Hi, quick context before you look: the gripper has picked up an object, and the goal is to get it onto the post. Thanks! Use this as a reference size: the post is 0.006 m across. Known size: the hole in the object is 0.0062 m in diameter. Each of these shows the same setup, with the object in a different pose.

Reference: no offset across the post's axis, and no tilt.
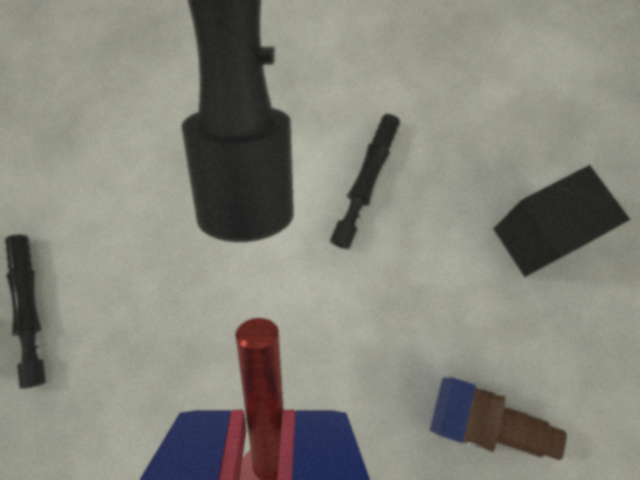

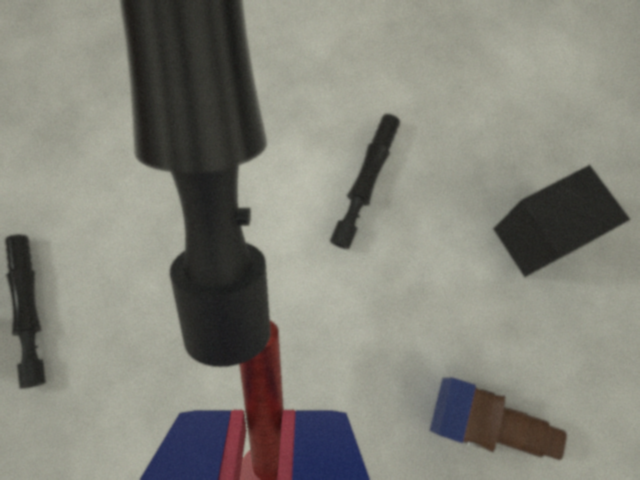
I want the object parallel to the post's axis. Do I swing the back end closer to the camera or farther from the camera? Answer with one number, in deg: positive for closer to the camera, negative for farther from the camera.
+0.1
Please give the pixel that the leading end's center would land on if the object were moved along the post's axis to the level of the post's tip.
(228, 343)

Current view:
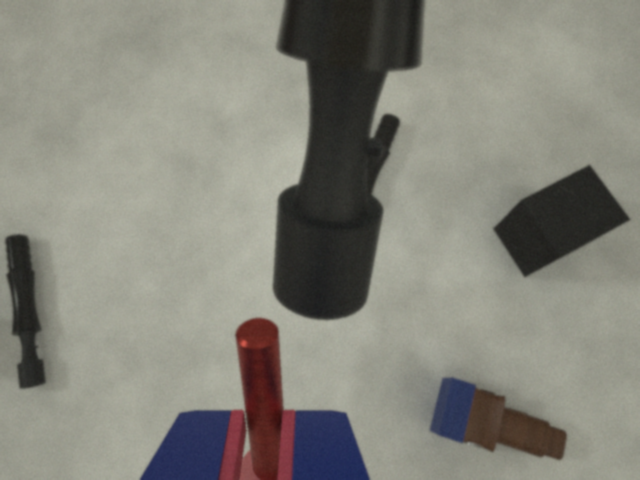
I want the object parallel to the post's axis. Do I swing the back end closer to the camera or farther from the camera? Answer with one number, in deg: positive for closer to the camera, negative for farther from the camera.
+2.2
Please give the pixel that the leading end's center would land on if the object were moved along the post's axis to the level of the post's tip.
(320, 353)

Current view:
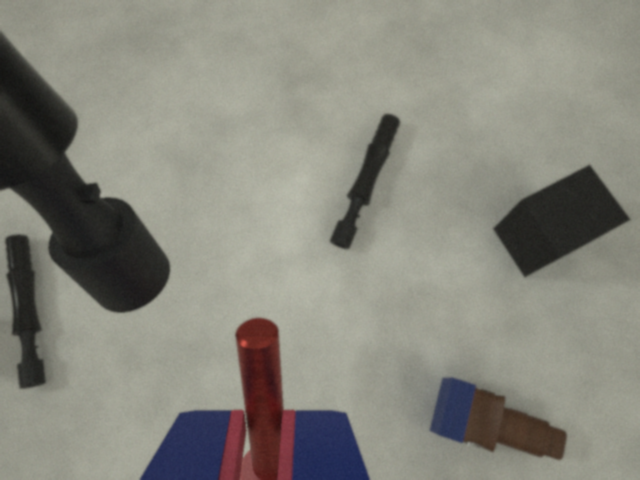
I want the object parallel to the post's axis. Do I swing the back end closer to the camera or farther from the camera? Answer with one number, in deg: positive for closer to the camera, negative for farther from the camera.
-17.5
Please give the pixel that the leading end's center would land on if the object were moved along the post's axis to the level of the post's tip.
(138, 298)

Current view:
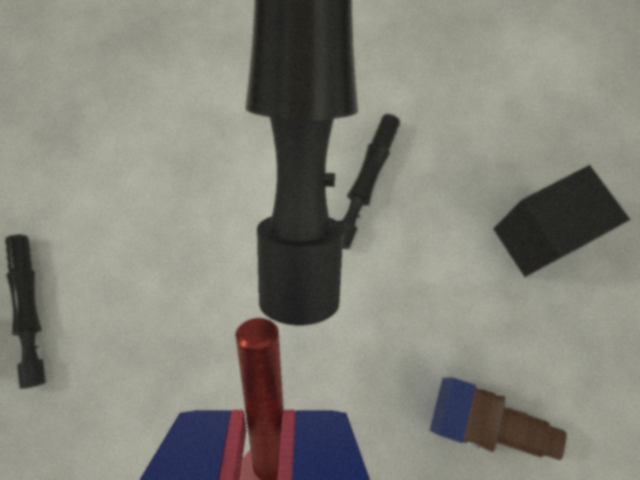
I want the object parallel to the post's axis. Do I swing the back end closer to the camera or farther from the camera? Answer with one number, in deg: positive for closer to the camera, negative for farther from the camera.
+8.6
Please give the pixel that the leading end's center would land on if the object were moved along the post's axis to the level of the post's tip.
(299, 315)

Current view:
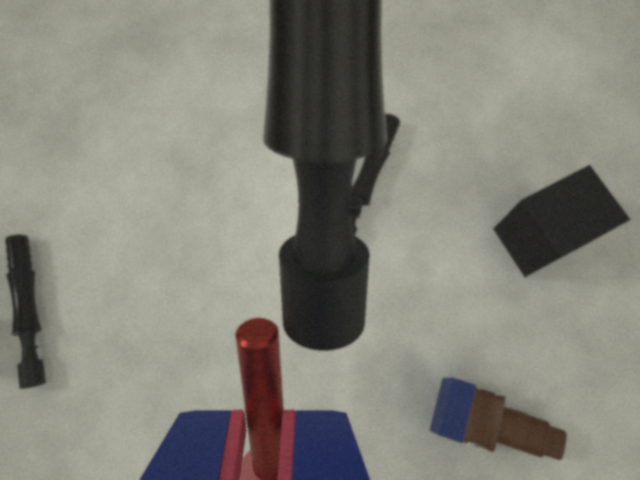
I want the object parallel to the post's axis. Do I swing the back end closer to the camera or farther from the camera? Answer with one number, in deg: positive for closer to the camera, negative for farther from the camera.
0.0
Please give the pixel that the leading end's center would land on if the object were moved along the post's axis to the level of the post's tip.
(323, 328)

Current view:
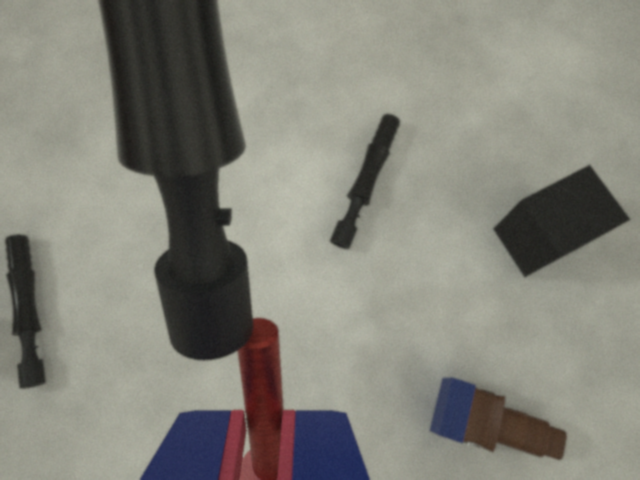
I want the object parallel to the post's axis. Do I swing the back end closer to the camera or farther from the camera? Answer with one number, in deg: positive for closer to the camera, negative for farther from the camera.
-0.9
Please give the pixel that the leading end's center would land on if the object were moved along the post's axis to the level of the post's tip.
(212, 331)

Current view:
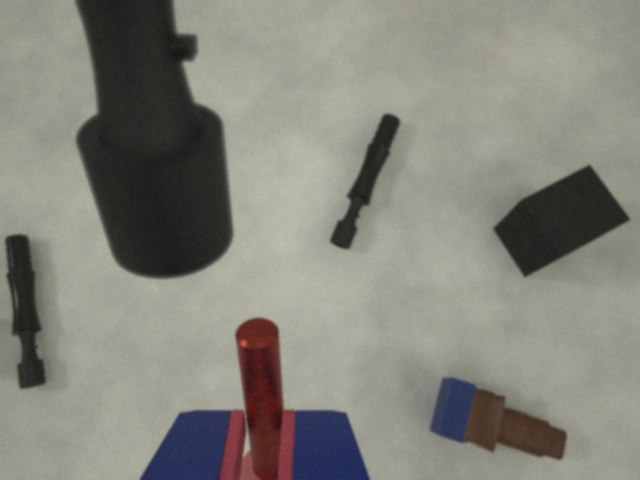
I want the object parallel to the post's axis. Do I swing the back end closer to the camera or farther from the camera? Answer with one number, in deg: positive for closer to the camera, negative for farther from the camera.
-7.9
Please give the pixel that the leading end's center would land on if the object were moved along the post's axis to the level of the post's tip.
(203, 391)
